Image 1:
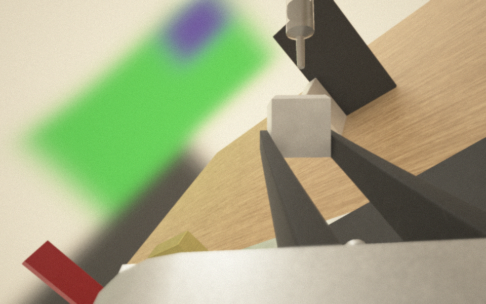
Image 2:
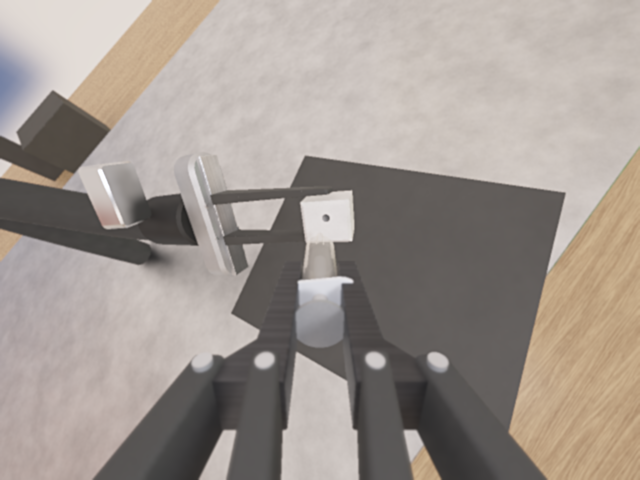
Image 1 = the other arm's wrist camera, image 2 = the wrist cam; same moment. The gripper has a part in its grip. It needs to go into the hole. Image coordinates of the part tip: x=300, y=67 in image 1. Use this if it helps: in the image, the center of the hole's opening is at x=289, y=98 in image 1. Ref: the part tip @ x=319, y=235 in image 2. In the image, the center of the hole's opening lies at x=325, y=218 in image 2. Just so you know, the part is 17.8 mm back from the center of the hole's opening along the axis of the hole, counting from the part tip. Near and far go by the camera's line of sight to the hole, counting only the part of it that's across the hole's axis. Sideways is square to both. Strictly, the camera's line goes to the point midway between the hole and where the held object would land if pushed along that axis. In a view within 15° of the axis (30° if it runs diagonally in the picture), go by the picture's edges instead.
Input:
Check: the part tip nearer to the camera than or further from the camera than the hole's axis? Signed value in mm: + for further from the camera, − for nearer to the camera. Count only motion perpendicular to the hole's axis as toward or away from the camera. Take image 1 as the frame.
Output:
-0.9
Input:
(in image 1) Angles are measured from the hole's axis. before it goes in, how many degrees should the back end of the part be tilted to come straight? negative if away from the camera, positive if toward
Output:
+10°
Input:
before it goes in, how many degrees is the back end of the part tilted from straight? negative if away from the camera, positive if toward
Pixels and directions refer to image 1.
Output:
-10°
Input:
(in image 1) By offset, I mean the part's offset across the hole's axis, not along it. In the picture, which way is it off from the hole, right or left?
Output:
right
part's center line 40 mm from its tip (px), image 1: x=299, y=4
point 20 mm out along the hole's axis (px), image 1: x=289, y=65
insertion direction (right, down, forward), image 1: [0.01, 1.00, 0.04]
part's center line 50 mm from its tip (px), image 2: x=319, y=270
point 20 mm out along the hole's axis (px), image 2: x=321, y=227
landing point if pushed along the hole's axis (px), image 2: x=324, y=226
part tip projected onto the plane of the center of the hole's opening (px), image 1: x=300, y=98
